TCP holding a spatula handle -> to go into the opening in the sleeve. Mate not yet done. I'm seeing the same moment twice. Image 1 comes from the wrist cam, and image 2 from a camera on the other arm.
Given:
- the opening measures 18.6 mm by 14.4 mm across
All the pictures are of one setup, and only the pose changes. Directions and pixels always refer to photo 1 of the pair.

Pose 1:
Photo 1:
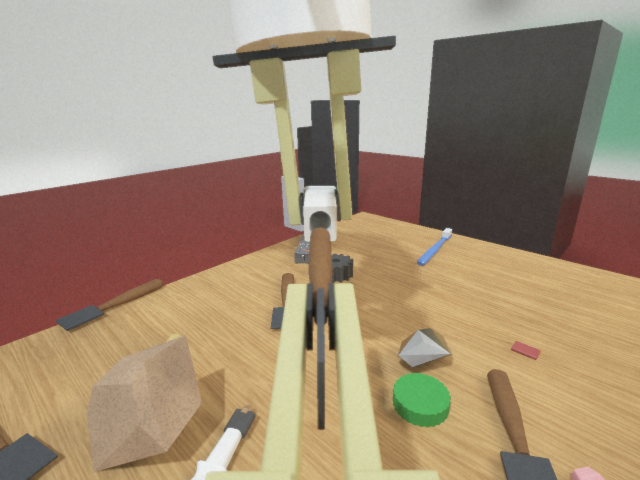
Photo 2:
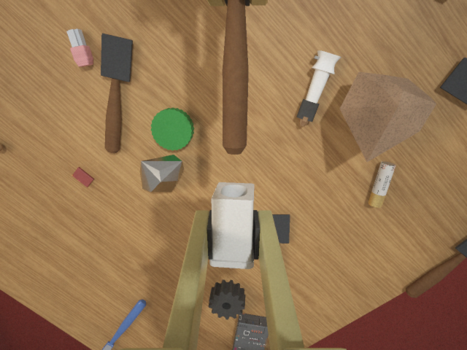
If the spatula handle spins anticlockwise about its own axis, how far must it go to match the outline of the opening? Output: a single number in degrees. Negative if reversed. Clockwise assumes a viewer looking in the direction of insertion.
0.0

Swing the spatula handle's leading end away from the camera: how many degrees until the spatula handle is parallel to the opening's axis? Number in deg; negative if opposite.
0.0
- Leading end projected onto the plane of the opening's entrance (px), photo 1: x=320, y=224
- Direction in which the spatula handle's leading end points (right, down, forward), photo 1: [0.00, -0.42, 0.91]

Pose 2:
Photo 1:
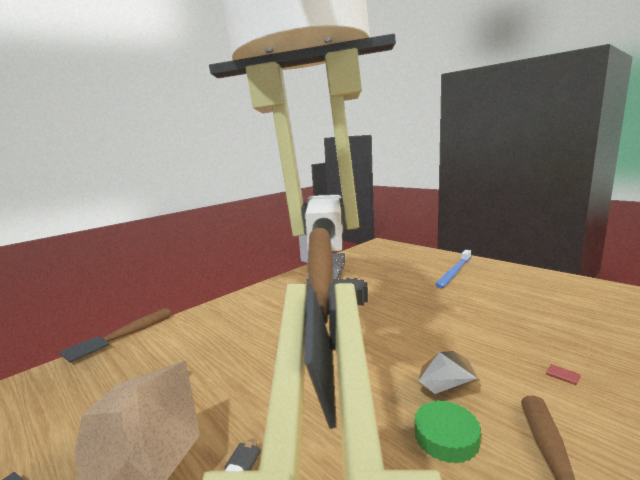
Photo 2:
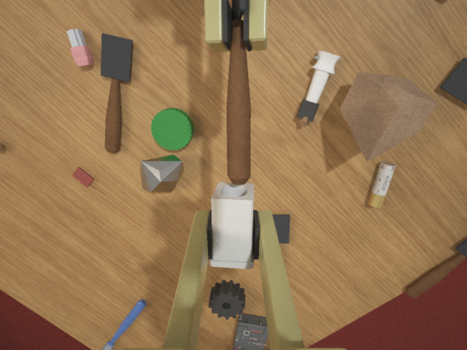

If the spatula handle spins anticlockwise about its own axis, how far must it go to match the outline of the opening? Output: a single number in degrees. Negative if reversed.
-12.1

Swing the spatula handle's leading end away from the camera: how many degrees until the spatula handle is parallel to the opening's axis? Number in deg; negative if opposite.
5.5
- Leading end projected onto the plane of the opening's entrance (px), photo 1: x=320, y=235
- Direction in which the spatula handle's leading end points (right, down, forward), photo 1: [0.00, -0.42, 0.91]

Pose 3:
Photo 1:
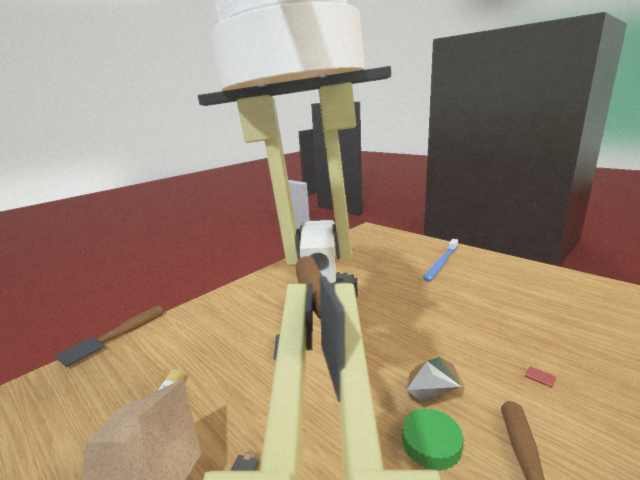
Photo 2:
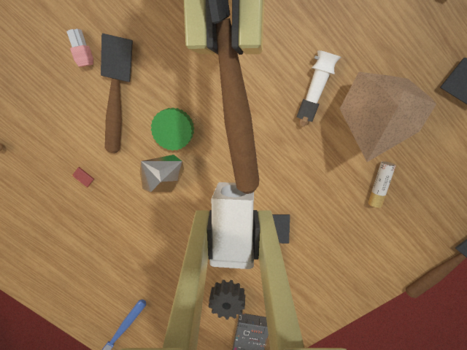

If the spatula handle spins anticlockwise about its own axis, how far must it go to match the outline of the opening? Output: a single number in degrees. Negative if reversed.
2.2

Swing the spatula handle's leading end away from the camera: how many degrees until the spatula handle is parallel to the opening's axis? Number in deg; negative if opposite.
-16.5
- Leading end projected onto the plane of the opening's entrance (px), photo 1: x=305, y=266
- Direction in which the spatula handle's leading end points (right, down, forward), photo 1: [-0.13, -0.15, 0.98]
